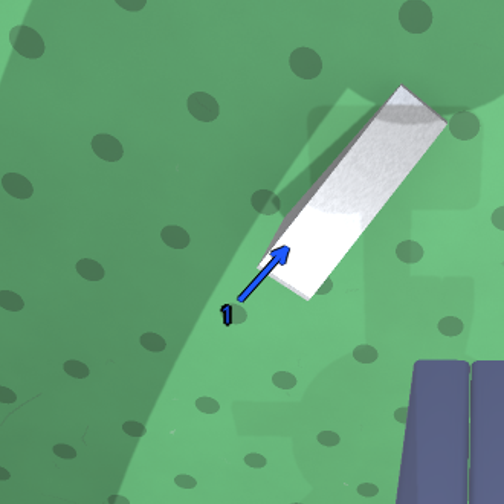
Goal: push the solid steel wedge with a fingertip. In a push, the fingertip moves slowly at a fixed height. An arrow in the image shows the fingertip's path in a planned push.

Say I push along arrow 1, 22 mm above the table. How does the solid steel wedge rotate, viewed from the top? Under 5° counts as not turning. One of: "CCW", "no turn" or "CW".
no turn
